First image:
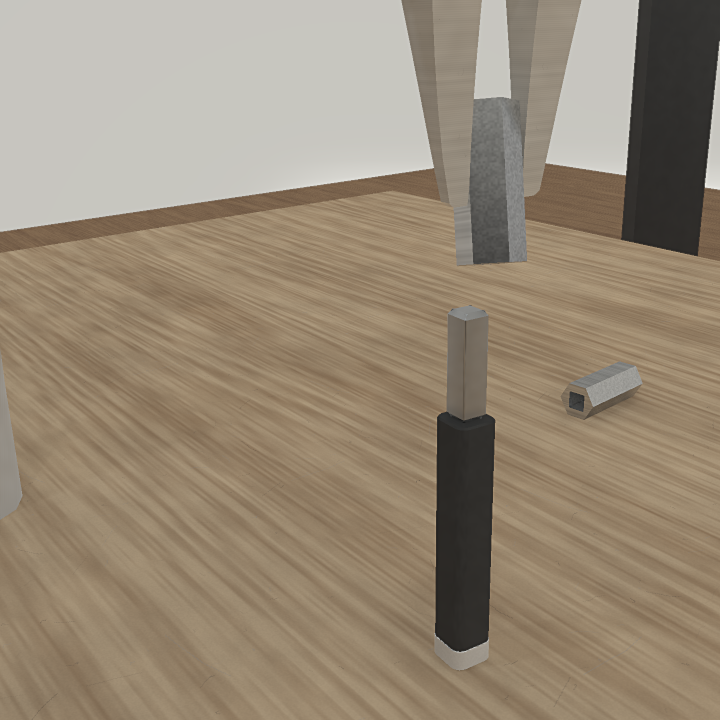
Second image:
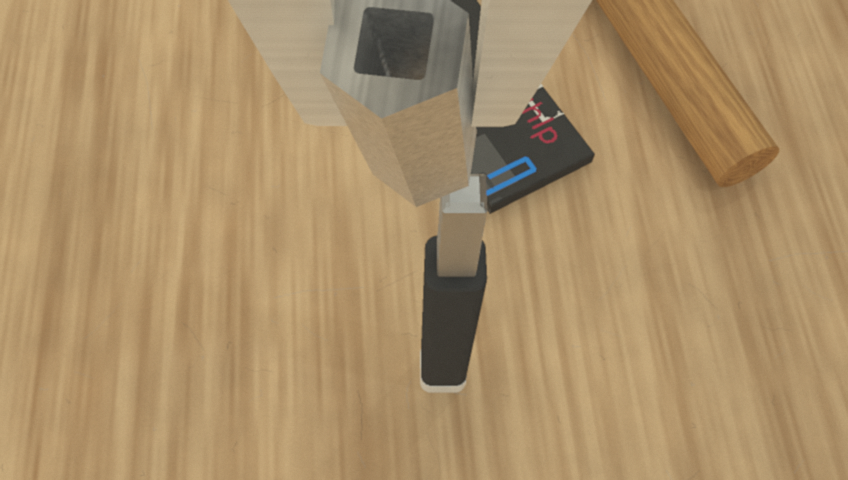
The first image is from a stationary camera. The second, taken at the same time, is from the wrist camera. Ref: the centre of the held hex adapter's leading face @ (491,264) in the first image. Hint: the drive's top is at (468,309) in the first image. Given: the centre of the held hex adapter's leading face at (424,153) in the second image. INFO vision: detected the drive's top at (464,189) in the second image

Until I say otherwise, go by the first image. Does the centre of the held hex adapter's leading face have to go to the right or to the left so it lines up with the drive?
left

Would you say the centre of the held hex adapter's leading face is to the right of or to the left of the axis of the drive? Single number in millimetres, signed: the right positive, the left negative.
6.9

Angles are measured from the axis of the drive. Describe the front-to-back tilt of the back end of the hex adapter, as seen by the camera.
Leaning away from the camera

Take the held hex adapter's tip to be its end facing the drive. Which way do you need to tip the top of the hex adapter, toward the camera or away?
toward

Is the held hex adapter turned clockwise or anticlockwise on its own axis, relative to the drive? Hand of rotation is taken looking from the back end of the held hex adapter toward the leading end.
clockwise

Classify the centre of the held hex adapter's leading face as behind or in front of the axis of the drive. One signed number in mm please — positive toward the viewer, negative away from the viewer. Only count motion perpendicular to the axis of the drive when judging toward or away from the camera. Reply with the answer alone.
-5.1

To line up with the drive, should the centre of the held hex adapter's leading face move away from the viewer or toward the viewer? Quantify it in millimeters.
toward, 5.1 mm

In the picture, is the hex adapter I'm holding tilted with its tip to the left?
No

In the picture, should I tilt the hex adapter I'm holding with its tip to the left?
Yes
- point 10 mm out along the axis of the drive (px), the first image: (468,278)
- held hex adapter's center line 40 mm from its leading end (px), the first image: (485,134)
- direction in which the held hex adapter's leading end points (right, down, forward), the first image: [0.06, 0.99, 0.08]
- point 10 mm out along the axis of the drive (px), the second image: (467,164)
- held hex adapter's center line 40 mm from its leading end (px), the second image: (401,70)
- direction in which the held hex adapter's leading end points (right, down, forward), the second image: [0.08, 0.21, 0.97]
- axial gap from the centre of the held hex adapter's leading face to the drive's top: 13.3 mm
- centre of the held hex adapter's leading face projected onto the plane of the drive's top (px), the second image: (423,187)
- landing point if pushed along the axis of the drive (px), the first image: (490,305)

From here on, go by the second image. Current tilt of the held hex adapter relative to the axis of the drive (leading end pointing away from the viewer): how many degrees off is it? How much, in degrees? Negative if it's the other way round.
15
